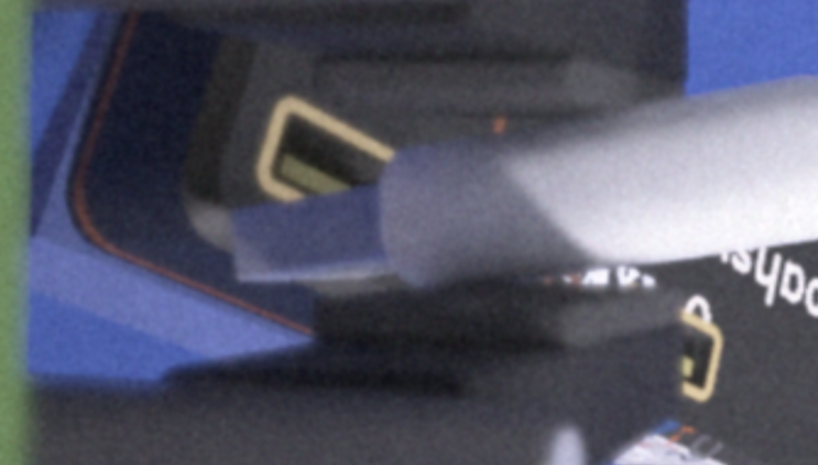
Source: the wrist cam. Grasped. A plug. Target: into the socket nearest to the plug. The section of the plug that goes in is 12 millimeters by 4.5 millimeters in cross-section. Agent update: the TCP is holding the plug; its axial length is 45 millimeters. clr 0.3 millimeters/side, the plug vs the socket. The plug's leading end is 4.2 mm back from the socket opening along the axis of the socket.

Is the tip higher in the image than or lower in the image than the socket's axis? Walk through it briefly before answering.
Tip at [296, 245], socket at [346, 178]
Gap along the axis ≈ 4.2 mm
Pushed straight in, it lands at [253, 247]
Its miss has a component of 63.4 px down in the image
Scale that way ≈ 14.53 px/mm
Offset = 63.4 / 14.53 = 4.4 mm
Final answer: Lower
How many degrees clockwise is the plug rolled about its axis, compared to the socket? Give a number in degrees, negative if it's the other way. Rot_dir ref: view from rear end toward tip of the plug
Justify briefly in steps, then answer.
Across its tip, its midline runs from [292, 211] to [299, 279]
Matched to the socket, that would run from [301, 214] to [290, 277]
So it's rolled about 22° counterclockwise
Final answer: -22
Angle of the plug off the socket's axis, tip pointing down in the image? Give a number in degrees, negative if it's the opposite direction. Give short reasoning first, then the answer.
Tip at [296, 245]
30 mm back along its center line: [699, 178]
If it were straight, that would be at [650, 227]
The difference has a component of 45.1 px up in the image
At about 17.09 px/mm, that's 45.1 / 17.09 = 2.6 mm
Its rear end leans asin(2.6 / 30) = 5° that way, so its tip points down in the image
Final answer: 5
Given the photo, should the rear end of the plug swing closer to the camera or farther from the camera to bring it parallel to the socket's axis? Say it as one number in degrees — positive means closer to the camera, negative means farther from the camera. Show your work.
Tip at [296, 245]
30 mm back along its center line: [699, 178]
If it were straight, that would be at [650, 227]
The difference has a component of 60.3 px farther from the camera
At about 10.87 px/mm, that's 60.3 / 10.87 = 5.5 mm
Its rear end leans asin(5.5 / 30) = 11° that way, so its tip points closer to the camera
Final answer: 11
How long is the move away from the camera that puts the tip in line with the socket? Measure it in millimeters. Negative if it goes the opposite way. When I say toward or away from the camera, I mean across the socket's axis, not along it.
8.3
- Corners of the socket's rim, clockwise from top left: [287, 107], [420, 179], [402, 244], [266, 177]
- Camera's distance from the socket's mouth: 13.4 cm
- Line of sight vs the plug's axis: 50°
